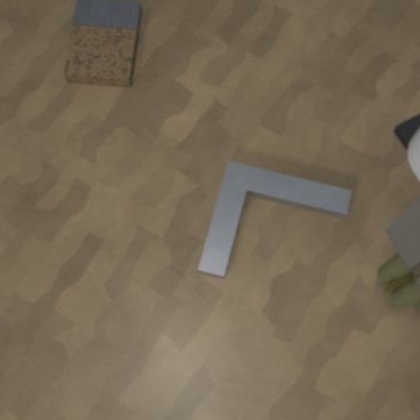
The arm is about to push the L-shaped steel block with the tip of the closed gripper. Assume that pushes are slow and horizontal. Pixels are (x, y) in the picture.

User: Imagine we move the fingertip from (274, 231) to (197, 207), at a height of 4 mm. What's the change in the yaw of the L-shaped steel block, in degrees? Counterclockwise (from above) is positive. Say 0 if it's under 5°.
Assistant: -15
